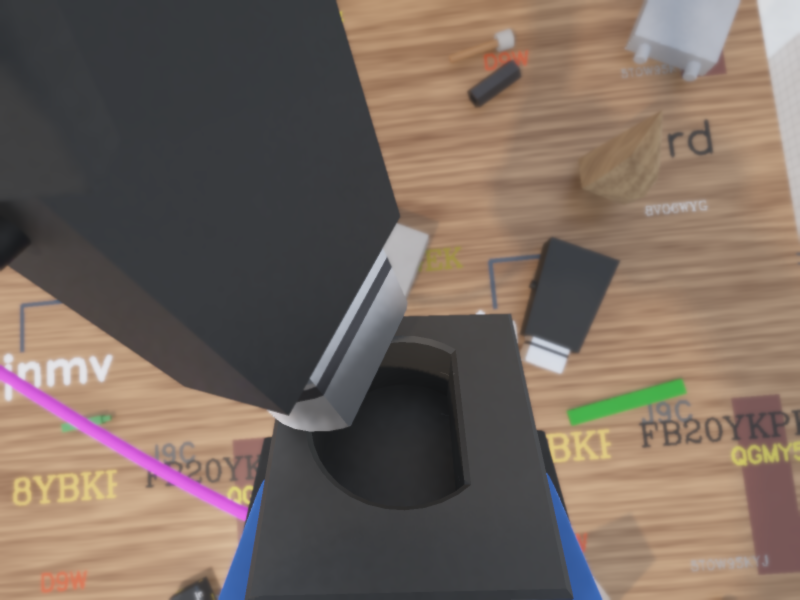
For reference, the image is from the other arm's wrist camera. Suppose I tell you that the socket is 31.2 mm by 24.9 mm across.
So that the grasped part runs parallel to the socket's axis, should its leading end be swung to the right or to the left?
Left

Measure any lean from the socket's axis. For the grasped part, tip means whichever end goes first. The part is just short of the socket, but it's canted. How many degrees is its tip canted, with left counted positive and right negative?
-17°

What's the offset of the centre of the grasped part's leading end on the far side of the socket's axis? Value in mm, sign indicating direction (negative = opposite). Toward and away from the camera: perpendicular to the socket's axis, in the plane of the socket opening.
8.0

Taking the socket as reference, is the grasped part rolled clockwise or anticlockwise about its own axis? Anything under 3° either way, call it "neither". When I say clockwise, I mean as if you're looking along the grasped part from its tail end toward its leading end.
Clockwise

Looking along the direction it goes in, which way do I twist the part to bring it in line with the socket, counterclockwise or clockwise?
Twist it 24° counterclockwise.
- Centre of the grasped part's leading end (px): (340, 355)
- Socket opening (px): (402, 411)
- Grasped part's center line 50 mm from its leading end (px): (146, 72)
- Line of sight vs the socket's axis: 30°
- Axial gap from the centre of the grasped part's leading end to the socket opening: 6.9 mm
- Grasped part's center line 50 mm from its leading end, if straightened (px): (286, 46)
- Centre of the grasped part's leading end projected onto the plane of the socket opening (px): (344, 378)
